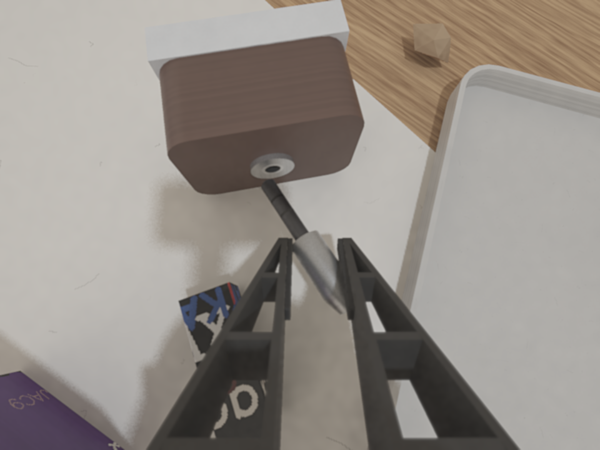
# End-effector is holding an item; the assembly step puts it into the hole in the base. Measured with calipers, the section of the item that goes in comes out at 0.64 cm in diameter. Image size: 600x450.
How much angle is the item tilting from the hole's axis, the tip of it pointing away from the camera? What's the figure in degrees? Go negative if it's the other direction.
+9

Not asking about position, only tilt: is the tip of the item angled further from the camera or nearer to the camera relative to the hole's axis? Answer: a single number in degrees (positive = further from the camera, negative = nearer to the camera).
+9

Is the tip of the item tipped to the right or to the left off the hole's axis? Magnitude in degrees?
left, 20°

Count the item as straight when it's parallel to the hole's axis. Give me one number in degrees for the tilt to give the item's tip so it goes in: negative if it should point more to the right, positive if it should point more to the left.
-20°

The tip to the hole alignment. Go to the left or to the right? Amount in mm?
right, 3.5 mm

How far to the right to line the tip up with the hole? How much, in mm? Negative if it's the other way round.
+3.5

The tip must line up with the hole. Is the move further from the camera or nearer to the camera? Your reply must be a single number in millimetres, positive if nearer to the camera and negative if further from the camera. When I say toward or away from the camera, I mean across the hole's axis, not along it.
+2.9
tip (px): [266, 182]
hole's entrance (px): [272, 169]
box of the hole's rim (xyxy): [264, 165, 280, 172]
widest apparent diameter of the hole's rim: 16 px
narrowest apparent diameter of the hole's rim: 7 px
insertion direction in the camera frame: [-0.19, -0.95, 0.25]
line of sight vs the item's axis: 60°
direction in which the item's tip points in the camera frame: [-0.52, -0.78, 0.35]
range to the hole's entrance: 13.6 cm
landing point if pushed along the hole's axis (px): [265, 173]
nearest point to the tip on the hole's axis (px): [274, 178]
